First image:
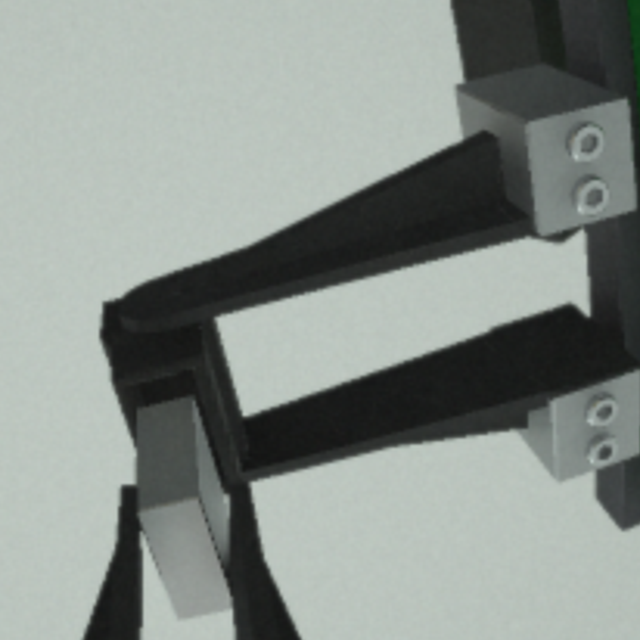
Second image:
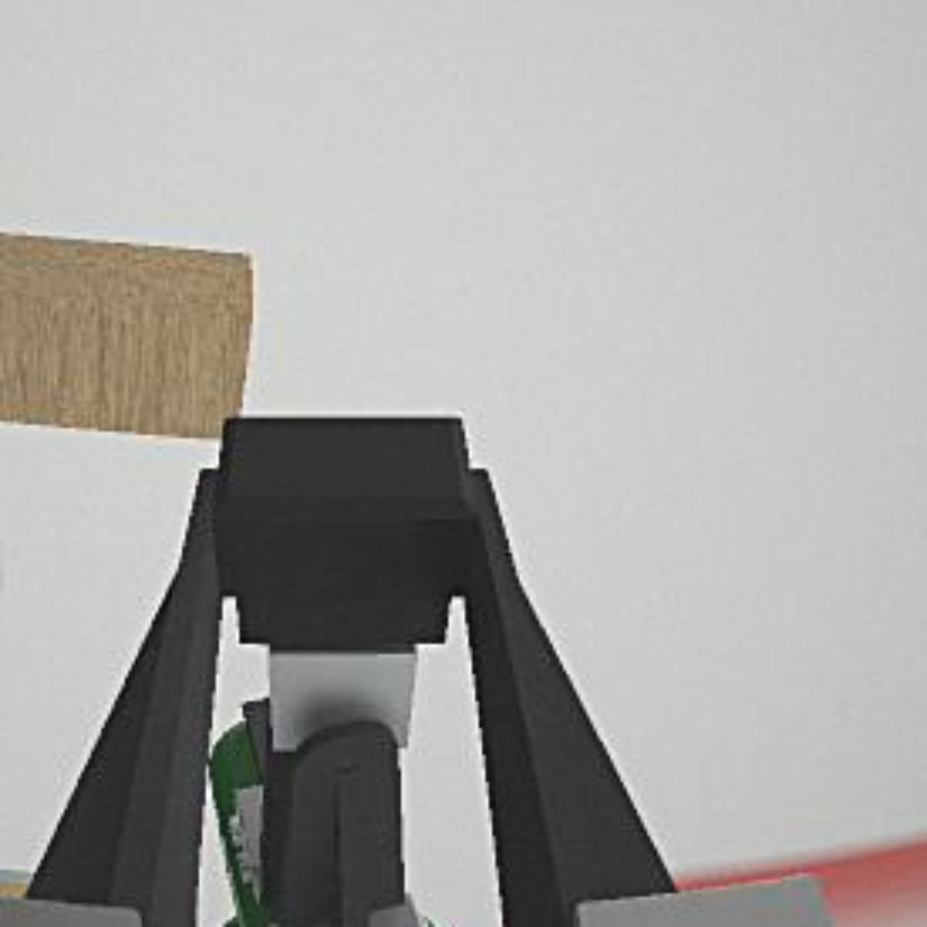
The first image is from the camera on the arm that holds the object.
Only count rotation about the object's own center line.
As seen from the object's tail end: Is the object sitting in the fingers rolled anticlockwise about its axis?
Yes
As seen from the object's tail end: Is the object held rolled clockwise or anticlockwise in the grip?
Anticlockwise
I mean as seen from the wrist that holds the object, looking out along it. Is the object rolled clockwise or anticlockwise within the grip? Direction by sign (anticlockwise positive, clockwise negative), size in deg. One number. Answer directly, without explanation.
15
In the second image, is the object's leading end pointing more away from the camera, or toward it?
Toward
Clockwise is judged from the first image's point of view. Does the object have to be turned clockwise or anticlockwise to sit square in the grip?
Clockwise
